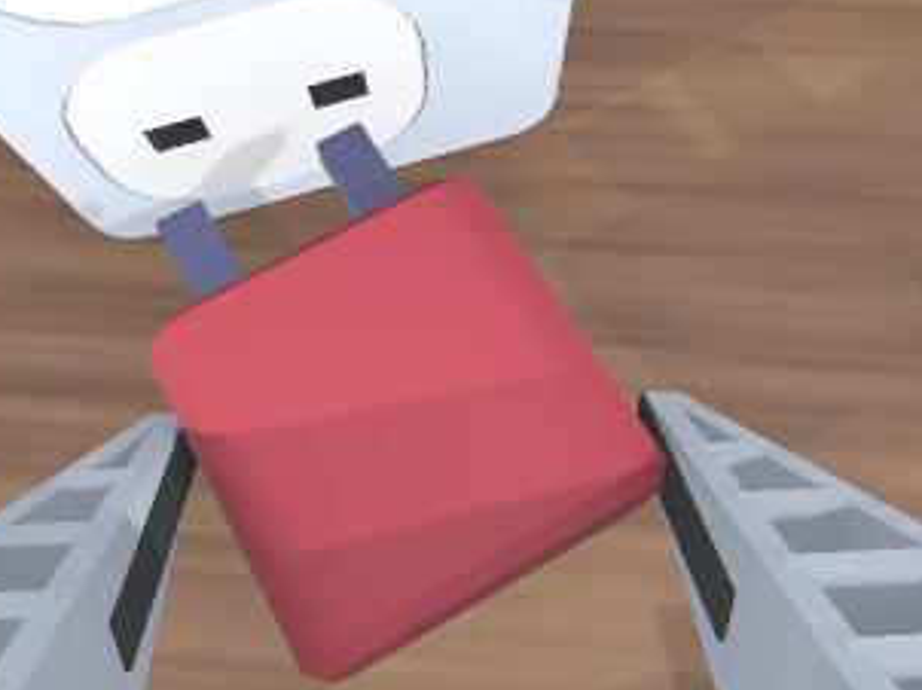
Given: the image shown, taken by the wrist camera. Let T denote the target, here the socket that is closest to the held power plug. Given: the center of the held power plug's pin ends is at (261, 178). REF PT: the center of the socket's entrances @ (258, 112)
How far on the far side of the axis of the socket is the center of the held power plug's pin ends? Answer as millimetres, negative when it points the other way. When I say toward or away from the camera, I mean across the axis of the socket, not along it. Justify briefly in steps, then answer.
Tip at (261, 178), socket at (258, 112)
Gap along the axis ≈ 11.3 mm
Pushed straight in, it lands at (240, 100)
Its miss has a component of 15.4 px to the near side
Scale that way ≈ 4.63 px/mm
Offset = 15.4 / 4.63 = 3.3 mm
=> -3.3
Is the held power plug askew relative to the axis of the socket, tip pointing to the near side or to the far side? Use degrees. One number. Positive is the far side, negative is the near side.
7
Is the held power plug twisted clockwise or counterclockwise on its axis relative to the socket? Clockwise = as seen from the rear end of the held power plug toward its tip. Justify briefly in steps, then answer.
Across its tip, its midline runs from (158, 228) to (360, 129)
Matched to the socket, that would run from (160, 231) to (359, 126)
So it's rolled about 2° clockwise
=> clockwise
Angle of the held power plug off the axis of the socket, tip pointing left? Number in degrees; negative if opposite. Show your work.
Tip at (261, 178)
50 mm back along its center line: (460, 518)
If it were straight, that would be at (362, 567)
The difference has a component of 104.3 px right
At about 9.06 px/mm, that's 104.3 / 9.06 = 11.5 mm
Its rear end leans asin(11.5 / 50) = 13° that way, so its tip points left
=> 13
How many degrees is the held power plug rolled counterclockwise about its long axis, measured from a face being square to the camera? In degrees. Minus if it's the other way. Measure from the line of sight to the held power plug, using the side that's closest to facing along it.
-5
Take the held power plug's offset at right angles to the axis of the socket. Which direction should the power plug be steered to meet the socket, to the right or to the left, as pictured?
It should be steered to the right.
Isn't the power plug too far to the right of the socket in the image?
No
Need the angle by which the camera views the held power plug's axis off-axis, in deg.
54°
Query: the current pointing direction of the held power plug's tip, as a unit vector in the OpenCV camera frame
[-0.49, -0.82, 0.30]
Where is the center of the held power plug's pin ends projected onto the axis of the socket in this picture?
(278, 187)
